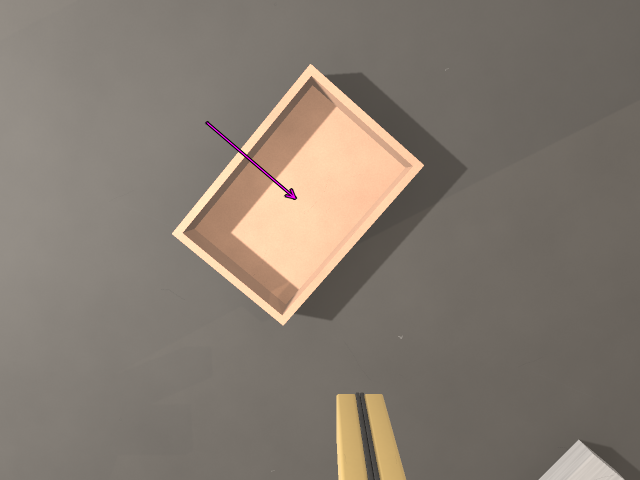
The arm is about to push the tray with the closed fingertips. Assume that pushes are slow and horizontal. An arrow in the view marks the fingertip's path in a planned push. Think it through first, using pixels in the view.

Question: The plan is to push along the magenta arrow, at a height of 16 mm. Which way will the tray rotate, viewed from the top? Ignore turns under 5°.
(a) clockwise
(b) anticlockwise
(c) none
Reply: Center of mass: (298, 198)
Path: (207, 122) to (294, 197)
The line of the push goes through the center of mass.
That leaves almost no lever to turn it.
Answer: c
